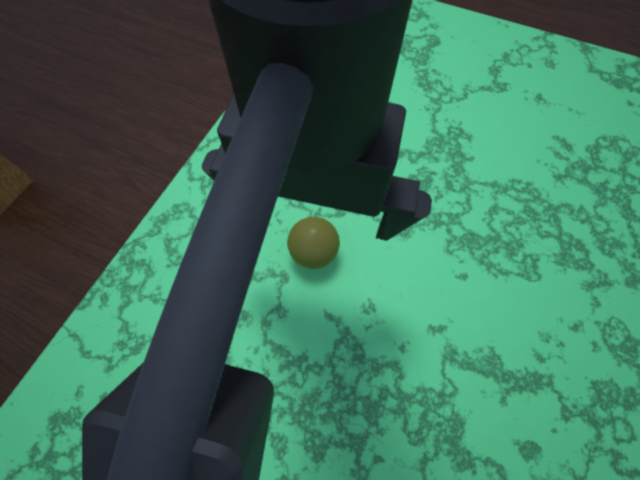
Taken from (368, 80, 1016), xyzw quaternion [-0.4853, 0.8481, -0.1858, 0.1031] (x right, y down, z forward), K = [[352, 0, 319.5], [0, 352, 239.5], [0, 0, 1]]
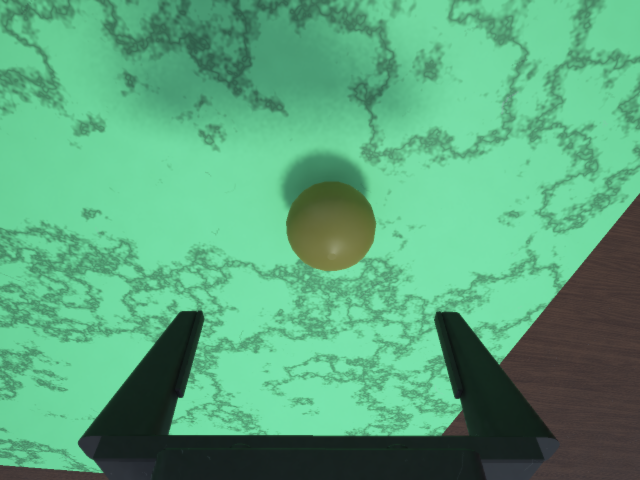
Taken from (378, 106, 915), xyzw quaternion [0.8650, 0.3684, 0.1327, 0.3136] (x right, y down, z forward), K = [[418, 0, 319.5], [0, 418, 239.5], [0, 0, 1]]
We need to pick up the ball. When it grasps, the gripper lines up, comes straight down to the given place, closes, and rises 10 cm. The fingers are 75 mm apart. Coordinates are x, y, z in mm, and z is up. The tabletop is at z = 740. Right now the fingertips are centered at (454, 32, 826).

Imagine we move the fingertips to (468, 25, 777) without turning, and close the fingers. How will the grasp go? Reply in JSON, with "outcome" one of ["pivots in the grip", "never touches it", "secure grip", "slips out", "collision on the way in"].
{"outcome": "slips out"}

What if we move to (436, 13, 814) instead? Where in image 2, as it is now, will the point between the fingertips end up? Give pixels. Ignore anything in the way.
(244, 289)

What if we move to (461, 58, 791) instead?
(384, 218)

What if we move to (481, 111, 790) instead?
(543, 165)

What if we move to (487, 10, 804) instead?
(336, 333)
